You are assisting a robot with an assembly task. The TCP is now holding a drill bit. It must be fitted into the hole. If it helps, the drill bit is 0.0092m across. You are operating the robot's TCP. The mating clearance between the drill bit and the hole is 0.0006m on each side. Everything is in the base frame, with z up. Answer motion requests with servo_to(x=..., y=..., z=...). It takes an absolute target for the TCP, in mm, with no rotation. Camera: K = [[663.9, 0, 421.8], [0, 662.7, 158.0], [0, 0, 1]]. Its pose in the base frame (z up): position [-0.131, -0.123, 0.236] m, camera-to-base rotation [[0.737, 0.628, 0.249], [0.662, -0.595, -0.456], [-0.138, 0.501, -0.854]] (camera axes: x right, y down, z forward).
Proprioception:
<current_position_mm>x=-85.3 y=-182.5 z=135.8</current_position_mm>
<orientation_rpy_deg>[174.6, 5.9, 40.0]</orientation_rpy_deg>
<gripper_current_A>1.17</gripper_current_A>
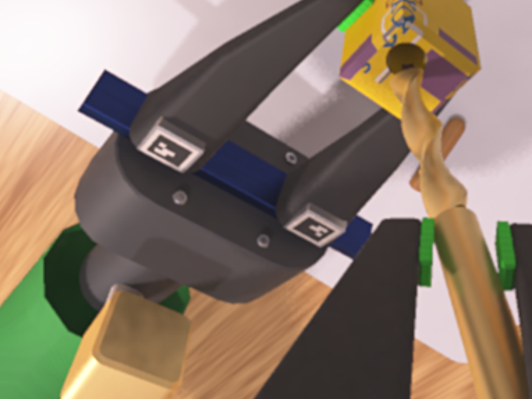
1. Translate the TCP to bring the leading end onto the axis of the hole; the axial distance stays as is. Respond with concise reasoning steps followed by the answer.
Now at x=-85.3 y=-182.5 z=135.8
Move by x=-2.7 y=3.2 z=0.7
x: -85.3 - 2.7 = -88.0
y: -182.5 + 3.2 = -179.3
z: 135.8 + 0.7 = 136.5
Final answer: servo_to(x=-88.0, y=-179.3, z=136.5)
